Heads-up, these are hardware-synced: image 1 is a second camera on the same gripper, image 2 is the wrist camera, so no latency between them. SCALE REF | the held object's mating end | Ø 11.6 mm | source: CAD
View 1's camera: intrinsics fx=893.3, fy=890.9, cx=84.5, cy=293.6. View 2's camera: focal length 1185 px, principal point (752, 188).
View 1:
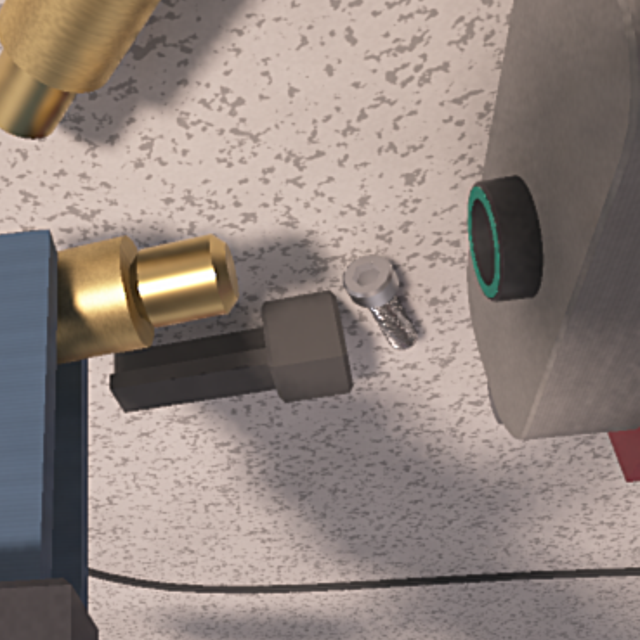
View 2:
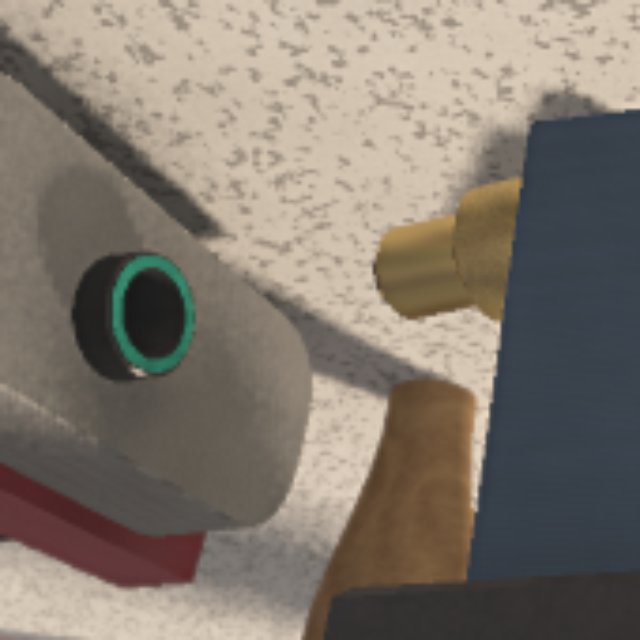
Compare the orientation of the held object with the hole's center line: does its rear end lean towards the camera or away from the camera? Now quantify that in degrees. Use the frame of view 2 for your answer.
towards, 6 degrees
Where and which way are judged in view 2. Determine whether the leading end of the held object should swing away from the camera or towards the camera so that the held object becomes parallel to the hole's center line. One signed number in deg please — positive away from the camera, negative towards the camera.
-6
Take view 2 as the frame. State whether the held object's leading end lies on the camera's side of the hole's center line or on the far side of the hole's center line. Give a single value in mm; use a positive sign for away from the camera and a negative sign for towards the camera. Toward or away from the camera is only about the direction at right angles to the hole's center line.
+0.6
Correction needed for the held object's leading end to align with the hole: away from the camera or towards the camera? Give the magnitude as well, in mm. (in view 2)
towards, 0.6 mm
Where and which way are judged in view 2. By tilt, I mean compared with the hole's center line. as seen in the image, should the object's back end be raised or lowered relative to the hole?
it should be lowered.
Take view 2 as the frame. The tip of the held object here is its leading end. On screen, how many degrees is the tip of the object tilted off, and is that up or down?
4°, down
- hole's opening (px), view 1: (482, 242)
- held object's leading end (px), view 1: (232, 270)
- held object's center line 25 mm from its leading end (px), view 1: (67, 305)
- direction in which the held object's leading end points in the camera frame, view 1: [0.94, -0.20, -0.29]
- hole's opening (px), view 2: (154, 313)
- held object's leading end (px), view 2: (393, 275)
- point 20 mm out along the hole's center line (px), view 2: (294, 295)
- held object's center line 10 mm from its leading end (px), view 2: (464, 260)
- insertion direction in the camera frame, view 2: [-0.97, 0.14, 0.19]
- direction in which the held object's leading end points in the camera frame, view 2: [-0.94, 0.21, 0.29]
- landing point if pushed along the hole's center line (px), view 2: (157, 307)
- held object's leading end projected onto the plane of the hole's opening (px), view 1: (480, 236)
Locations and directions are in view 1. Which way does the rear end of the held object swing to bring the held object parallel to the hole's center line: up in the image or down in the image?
up
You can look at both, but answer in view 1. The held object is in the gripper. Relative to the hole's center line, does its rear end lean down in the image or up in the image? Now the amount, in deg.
down, 4 degrees
